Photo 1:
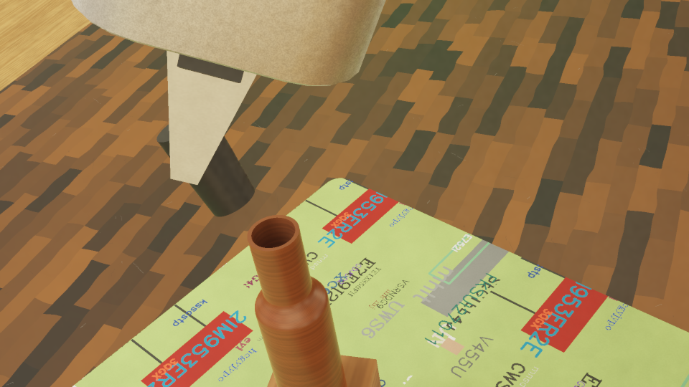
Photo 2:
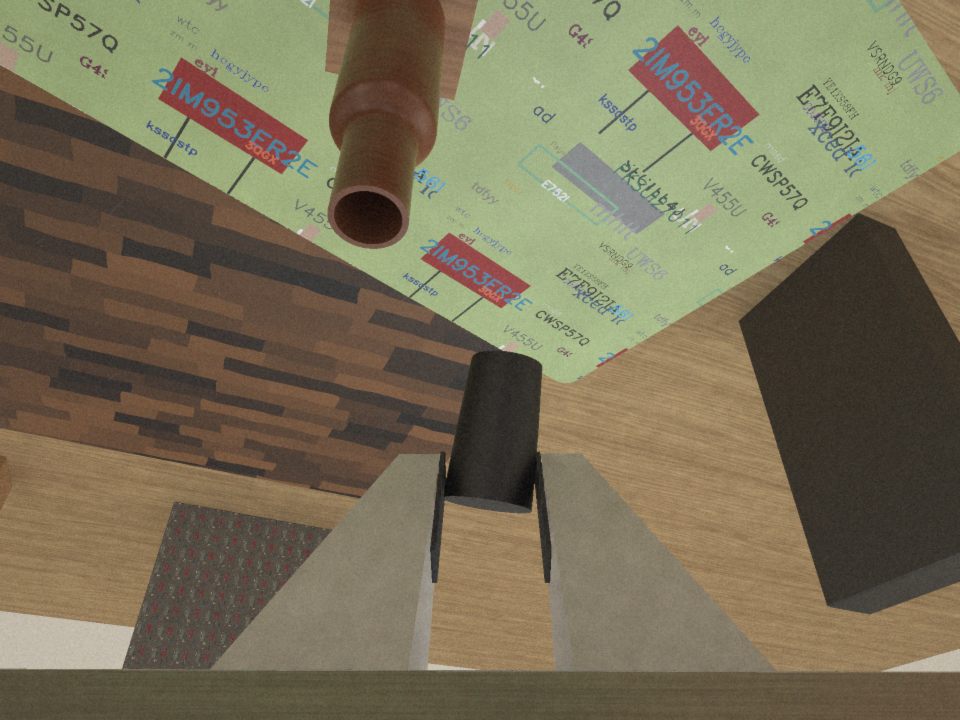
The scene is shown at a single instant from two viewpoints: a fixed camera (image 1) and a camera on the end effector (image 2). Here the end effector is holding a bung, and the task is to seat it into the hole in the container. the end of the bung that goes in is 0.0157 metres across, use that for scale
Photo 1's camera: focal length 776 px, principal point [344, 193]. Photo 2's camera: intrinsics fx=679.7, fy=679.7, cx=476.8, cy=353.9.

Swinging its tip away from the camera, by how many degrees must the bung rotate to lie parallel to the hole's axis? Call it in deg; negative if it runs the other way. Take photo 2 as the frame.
20.2
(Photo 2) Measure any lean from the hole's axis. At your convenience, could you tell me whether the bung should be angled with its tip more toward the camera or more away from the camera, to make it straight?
Away
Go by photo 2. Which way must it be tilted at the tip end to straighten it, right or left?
left
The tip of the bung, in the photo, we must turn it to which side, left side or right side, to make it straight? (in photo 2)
left
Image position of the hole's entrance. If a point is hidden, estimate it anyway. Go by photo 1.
[273, 232]
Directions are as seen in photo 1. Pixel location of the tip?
[233, 201]
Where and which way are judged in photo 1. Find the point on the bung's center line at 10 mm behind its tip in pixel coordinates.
[216, 174]
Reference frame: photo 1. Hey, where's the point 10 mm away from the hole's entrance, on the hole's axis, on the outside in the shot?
[267, 211]
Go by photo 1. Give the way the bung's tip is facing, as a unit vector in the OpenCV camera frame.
[0.45, 0.77, 0.45]
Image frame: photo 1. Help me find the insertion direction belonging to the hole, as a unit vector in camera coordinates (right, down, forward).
[0.13, 0.76, 0.63]
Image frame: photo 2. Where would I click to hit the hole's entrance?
[368, 218]
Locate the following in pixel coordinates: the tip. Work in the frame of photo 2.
[506, 363]
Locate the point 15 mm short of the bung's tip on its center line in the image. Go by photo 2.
[496, 437]
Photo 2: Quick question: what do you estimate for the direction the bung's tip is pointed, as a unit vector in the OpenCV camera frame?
[0.15, -0.93, 0.33]
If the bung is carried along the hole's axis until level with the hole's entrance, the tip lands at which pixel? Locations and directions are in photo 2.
[503, 223]
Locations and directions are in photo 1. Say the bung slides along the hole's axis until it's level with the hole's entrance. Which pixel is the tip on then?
[262, 298]
